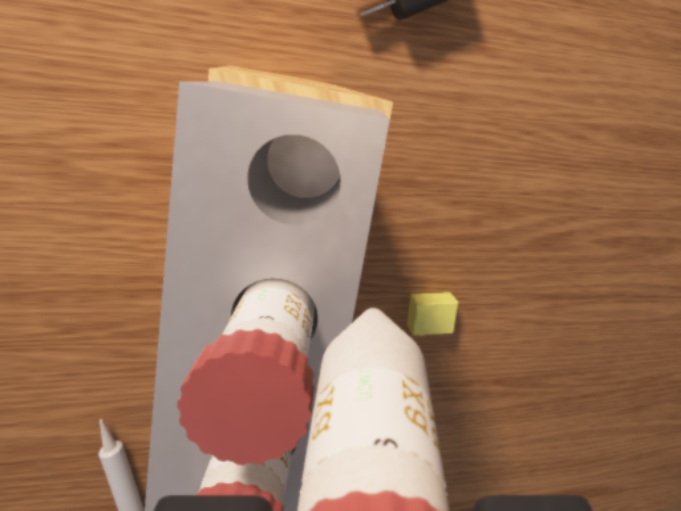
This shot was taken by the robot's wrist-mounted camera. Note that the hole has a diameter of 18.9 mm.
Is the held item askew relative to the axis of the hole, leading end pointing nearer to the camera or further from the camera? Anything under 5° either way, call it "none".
none
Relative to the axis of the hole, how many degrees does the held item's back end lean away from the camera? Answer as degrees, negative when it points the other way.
4
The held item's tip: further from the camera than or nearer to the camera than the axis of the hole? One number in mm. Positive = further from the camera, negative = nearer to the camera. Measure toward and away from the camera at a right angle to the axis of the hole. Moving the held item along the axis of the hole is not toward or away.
22.4
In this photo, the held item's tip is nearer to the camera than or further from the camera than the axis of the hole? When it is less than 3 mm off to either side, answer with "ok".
further
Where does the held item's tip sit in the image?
x=373, y=318
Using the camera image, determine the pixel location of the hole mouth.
x=294, y=180
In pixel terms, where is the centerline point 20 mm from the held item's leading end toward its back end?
x=373, y=391
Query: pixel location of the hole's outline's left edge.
x=247, y=175
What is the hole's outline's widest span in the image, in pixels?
94 px
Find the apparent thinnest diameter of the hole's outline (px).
89 px
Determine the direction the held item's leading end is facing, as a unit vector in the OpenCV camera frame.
[0.00, -0.29, 0.96]
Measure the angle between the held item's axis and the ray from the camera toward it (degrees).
32°
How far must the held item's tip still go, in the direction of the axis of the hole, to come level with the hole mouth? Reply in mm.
Can't tell exactly from nearly end-on: roughly 9 to 20 mm. A side view would help.
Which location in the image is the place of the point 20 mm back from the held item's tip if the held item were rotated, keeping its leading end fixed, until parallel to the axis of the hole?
x=379, y=385
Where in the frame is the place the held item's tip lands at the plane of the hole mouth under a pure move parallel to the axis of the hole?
x=370, y=290
